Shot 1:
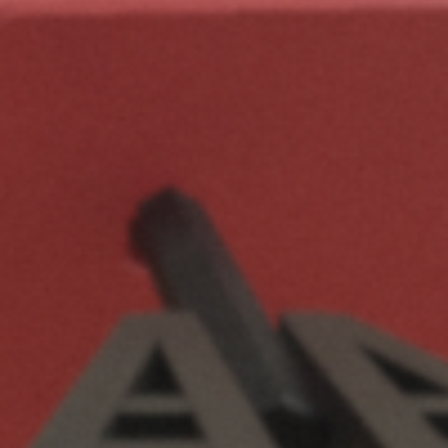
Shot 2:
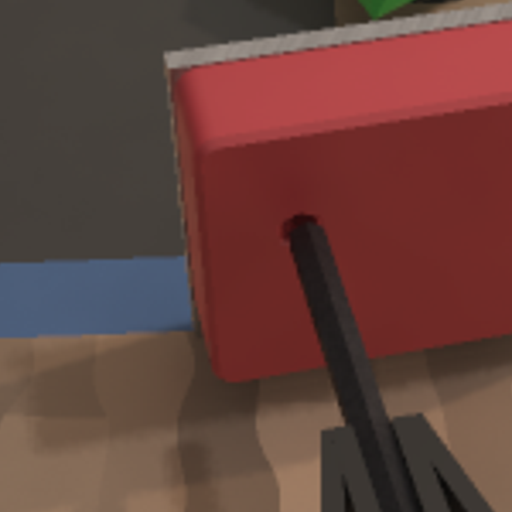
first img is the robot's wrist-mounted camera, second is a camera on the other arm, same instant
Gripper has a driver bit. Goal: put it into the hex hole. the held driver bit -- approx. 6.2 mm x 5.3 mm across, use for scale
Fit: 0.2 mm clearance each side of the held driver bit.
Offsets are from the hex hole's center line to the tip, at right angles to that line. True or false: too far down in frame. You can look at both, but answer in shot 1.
False
